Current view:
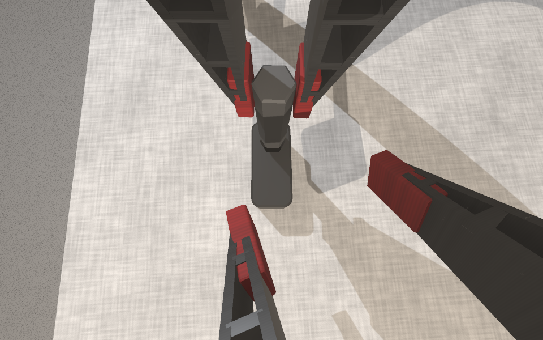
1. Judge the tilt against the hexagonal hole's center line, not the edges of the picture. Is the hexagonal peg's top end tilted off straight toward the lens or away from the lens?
Toward the lens, 3 degrees.

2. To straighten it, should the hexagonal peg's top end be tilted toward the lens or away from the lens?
Away from the lens, 3 degrees.
